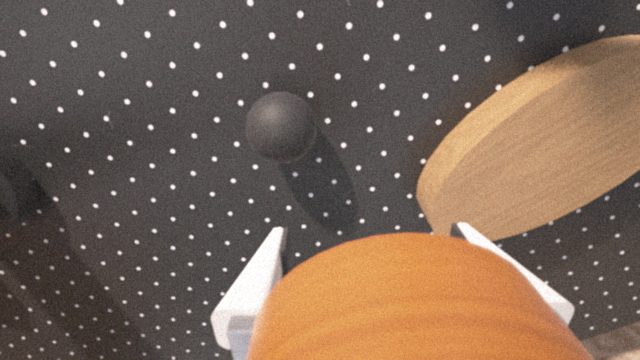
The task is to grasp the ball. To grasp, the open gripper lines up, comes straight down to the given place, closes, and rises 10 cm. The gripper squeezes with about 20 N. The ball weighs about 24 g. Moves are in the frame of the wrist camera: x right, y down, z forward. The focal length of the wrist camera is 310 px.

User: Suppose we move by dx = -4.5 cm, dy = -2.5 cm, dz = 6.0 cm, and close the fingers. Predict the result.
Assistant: The fingers miss it, and close on air.

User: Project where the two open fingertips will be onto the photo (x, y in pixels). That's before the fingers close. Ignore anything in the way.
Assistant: [227, 179] and [335, 176]
